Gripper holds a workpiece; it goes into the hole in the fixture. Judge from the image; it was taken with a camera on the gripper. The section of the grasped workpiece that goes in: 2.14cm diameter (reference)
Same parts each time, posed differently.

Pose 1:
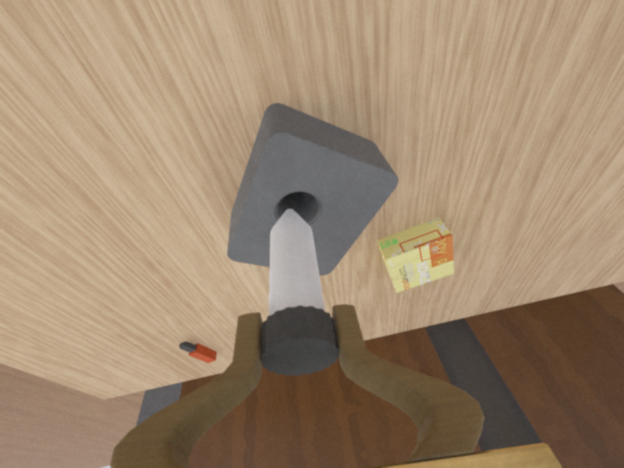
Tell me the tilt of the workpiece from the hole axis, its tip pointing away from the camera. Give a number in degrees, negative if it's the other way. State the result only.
3.9
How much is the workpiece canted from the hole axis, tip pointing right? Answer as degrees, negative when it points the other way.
2.2
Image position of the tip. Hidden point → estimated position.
(289, 212)

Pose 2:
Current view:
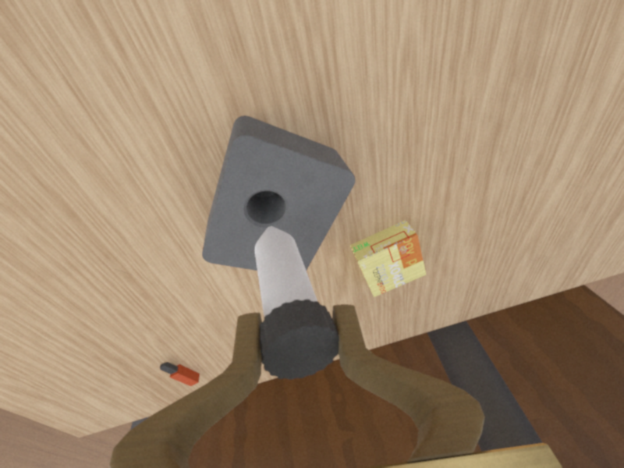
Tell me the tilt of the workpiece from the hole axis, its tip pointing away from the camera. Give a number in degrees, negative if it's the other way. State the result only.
6.4
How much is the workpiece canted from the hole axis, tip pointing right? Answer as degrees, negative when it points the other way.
-3.3
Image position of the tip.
(270, 230)

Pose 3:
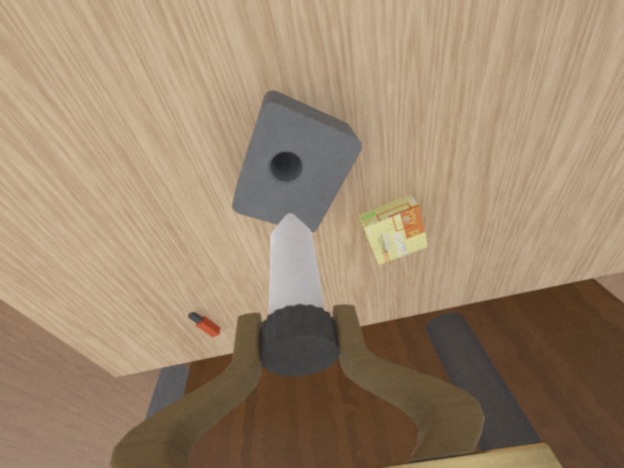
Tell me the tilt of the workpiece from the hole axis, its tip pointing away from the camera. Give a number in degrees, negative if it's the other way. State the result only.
0.0
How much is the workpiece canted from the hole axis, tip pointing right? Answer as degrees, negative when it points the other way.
0.0
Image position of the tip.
(290, 217)

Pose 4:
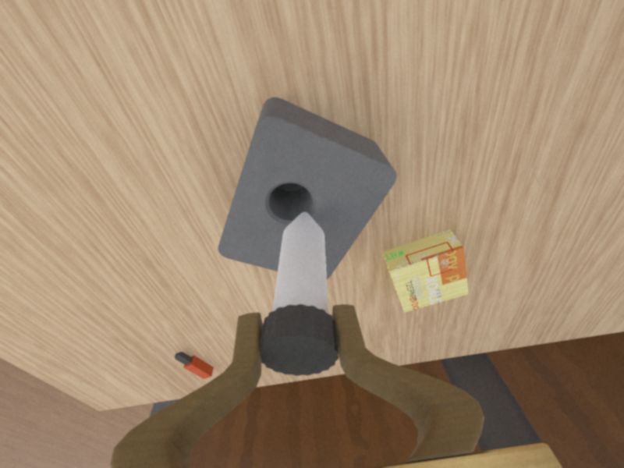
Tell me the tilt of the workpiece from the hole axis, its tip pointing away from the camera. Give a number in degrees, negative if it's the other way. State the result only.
-0.3
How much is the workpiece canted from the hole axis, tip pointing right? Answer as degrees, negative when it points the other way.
3.6
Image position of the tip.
(304, 216)

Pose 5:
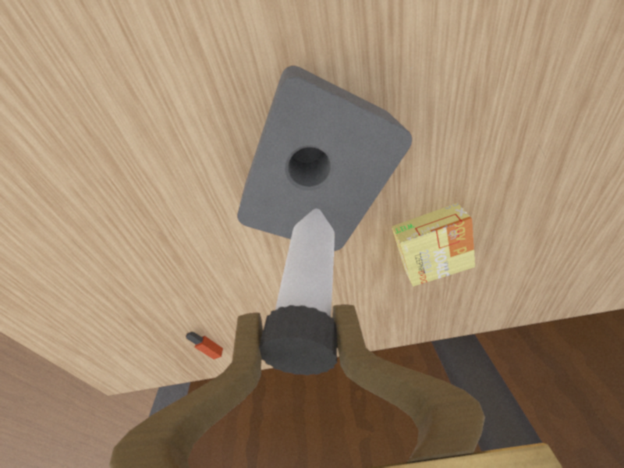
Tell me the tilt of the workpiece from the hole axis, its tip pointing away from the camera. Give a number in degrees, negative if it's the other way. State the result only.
-0.8
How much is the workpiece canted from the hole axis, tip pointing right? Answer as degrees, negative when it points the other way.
9.5
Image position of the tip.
(316, 212)

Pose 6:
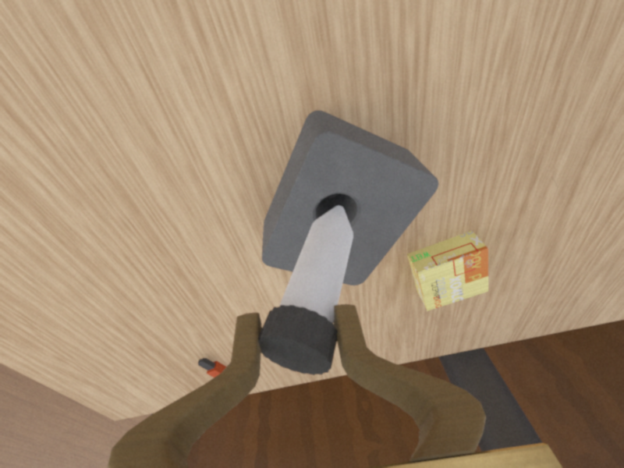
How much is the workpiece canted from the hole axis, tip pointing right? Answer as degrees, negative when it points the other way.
21.8
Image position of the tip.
(339, 209)

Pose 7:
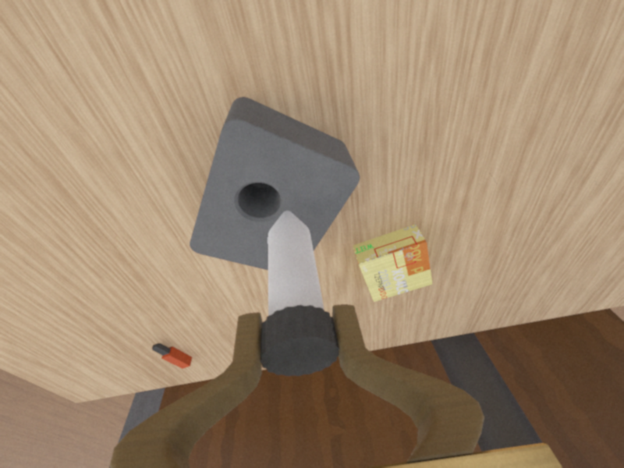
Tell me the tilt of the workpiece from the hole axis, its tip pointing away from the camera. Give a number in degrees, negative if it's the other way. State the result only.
1.1
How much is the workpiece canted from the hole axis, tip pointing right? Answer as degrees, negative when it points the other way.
-1.1
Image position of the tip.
(287, 214)

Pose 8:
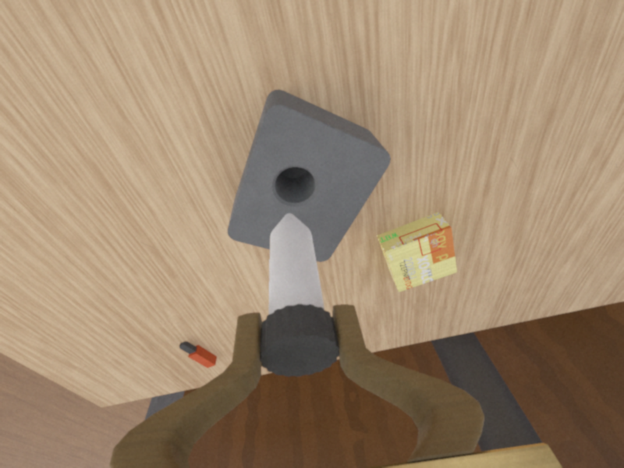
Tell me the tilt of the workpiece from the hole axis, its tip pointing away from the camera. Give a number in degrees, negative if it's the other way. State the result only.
0.0
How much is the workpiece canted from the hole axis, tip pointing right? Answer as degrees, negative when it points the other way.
-0.3
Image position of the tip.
(289, 217)
